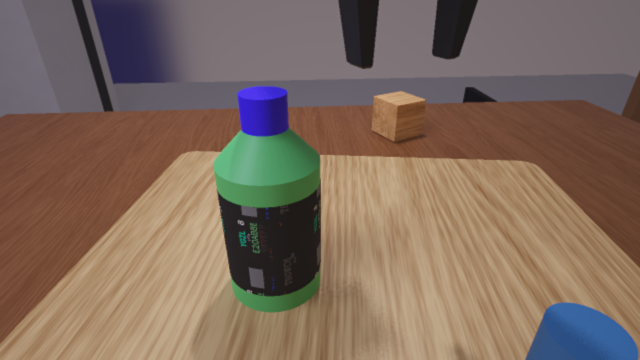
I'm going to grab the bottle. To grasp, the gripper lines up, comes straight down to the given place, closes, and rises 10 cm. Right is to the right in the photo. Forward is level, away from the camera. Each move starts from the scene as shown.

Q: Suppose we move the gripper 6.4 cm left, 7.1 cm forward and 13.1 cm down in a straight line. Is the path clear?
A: No.

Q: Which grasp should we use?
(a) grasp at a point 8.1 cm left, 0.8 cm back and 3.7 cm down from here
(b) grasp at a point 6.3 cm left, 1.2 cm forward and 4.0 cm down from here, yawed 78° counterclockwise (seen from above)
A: (a)

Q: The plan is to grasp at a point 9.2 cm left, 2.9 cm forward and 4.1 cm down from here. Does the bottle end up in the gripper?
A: No.

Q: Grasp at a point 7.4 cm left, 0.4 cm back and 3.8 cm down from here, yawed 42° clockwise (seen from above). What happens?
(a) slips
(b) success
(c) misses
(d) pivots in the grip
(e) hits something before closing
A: b

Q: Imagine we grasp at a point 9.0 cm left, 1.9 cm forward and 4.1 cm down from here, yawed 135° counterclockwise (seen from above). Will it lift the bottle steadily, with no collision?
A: No

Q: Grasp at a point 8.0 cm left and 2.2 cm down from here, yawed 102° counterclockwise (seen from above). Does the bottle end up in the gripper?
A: Yes.

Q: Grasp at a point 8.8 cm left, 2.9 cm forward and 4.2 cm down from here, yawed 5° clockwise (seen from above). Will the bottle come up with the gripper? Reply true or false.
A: false

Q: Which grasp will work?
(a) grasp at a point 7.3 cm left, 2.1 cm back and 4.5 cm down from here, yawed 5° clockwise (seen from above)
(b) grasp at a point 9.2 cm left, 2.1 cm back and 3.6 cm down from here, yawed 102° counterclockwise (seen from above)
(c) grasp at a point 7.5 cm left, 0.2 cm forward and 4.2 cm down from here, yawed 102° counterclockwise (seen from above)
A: (c)

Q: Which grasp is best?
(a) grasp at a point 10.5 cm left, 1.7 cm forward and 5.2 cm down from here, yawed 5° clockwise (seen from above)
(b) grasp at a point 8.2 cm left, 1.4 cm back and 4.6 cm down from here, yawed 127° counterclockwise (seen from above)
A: (b)

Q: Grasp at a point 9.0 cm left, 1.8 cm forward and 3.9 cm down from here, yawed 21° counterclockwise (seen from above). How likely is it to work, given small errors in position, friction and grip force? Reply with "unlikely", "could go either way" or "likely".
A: unlikely

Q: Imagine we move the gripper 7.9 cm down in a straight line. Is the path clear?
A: Yes

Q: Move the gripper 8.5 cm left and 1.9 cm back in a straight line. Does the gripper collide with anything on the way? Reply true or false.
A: false
